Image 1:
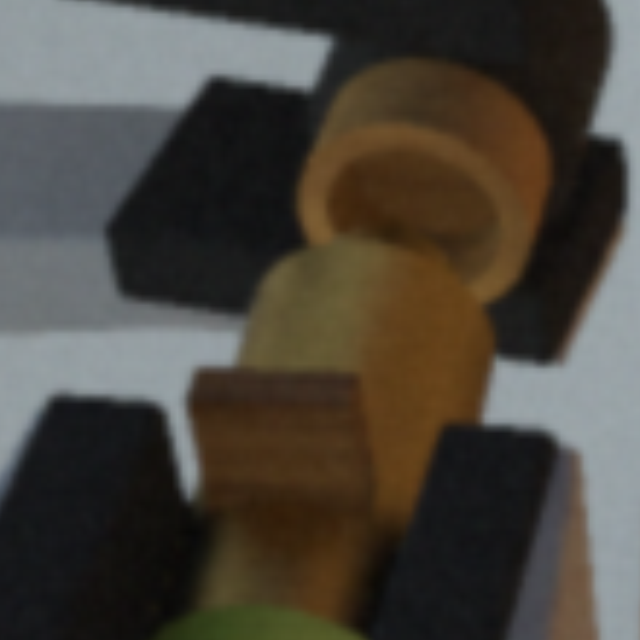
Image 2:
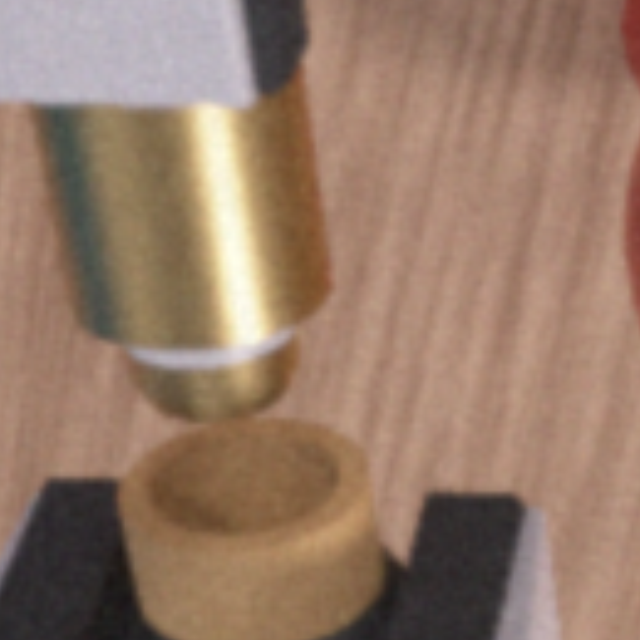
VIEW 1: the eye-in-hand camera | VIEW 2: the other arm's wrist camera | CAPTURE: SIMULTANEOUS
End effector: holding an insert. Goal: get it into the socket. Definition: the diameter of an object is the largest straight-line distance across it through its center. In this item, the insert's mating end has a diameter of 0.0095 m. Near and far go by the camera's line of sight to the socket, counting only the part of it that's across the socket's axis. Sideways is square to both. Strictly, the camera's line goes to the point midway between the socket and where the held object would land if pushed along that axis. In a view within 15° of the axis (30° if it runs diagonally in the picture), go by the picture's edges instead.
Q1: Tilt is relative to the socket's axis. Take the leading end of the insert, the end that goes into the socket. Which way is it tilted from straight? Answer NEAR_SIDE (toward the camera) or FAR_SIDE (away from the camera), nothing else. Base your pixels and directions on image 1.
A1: FAR_SIDE
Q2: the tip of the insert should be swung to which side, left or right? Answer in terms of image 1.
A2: right
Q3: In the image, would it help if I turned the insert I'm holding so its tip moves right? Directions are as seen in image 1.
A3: Yes
